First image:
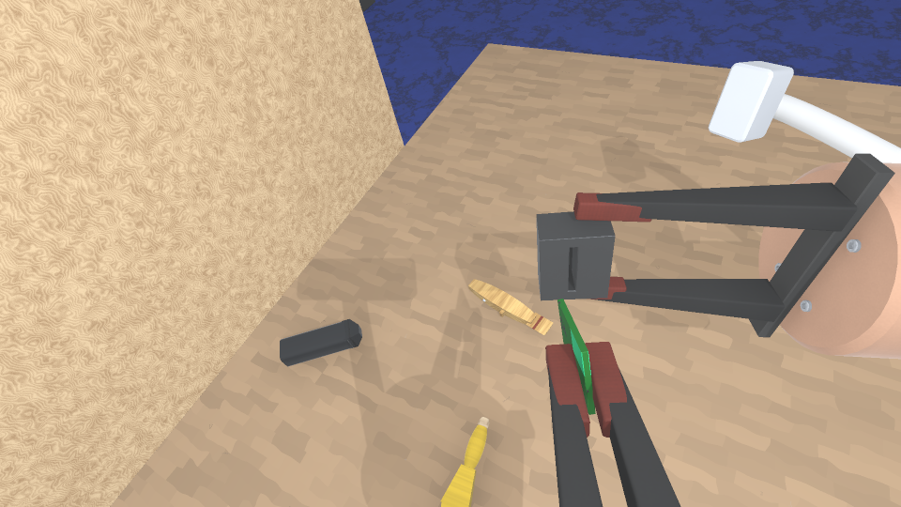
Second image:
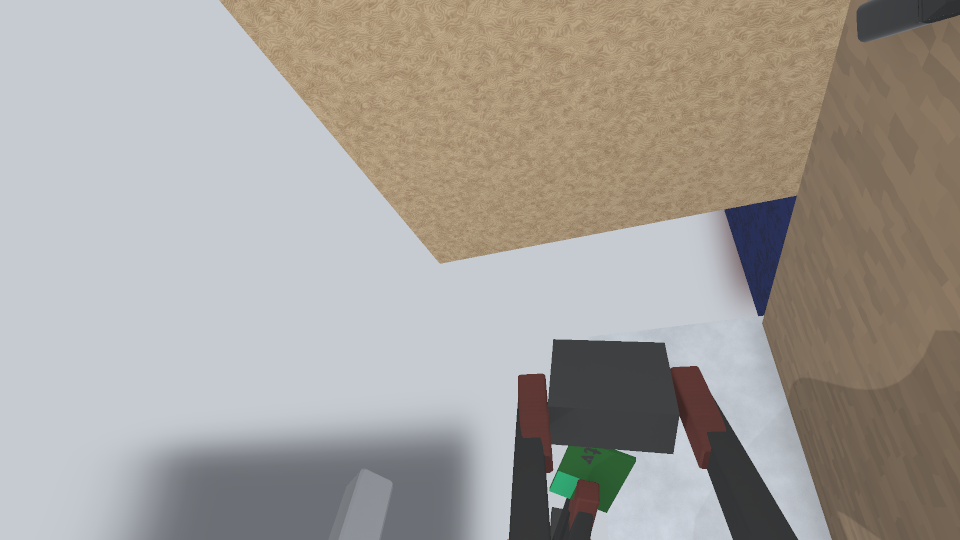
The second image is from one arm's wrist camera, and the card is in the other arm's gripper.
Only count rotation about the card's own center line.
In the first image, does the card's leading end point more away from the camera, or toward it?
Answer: Away

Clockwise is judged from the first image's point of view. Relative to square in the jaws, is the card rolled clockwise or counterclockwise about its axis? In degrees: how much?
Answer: Counterclockwise, 5°
